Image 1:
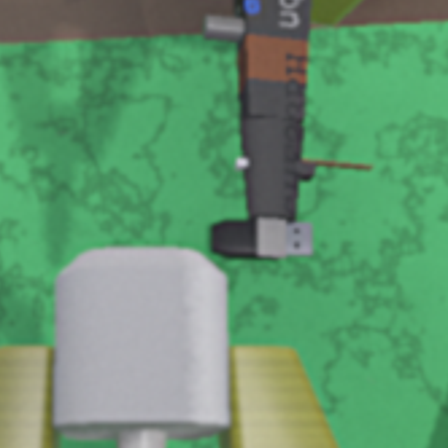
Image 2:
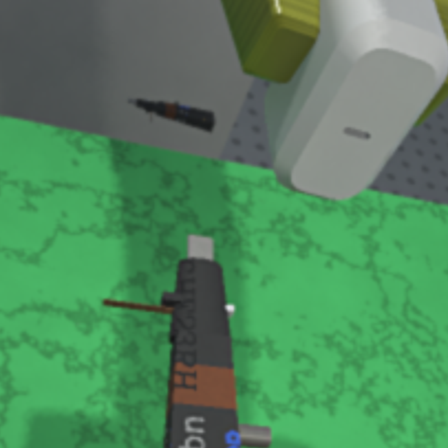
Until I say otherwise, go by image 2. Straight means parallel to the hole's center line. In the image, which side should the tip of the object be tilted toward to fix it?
Left

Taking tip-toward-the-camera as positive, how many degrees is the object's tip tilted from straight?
2 degrees

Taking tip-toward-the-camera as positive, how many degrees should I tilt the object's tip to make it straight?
-2 degrees

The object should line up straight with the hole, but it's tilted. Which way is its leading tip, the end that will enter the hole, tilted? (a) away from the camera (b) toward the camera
b

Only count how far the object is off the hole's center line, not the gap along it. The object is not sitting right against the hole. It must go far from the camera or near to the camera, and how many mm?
Near to the camera, by 5.9 mm.

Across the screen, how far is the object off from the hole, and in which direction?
23.5 mm to the left

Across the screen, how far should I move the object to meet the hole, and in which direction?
23.5 mm to the right
